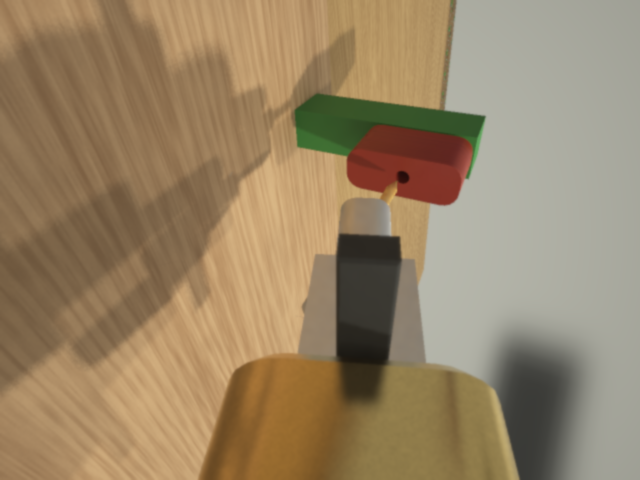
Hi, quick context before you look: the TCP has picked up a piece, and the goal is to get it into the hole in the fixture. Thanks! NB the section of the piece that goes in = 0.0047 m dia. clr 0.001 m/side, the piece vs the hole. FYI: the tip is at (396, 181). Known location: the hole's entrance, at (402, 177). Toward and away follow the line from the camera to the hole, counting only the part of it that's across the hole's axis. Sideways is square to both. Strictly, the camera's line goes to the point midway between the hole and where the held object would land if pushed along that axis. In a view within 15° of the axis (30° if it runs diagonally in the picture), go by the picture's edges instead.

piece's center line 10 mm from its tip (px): (389, 193)
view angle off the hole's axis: 33°
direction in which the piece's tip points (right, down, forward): [0.42, -0.59, 0.69]
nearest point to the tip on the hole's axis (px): (399, 181)
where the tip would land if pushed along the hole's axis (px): (399, 176)

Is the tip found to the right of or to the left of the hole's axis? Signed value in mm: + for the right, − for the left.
-1.3
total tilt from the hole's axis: 2°
